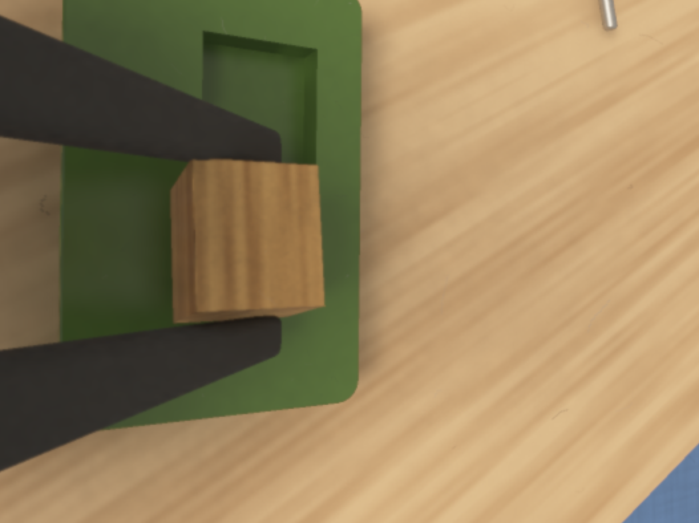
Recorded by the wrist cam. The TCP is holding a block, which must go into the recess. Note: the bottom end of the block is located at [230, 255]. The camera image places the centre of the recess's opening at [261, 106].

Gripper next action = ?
Tilt the block's tail end 9° down in the image, pivoting on its leading end. Move the block 6.0 mm right and 27.1 mm up in the image. Then slide it straight in.
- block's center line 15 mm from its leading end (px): [249, 242]
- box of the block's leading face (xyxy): [170, 190, 286, 323]
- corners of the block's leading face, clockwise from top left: [170, 190], [281, 194], [286, 316], [173, 323]
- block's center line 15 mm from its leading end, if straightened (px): [249, 256]
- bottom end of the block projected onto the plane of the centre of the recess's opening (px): [225, 255]
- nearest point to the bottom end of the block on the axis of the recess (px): [266, 102]
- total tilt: 9°
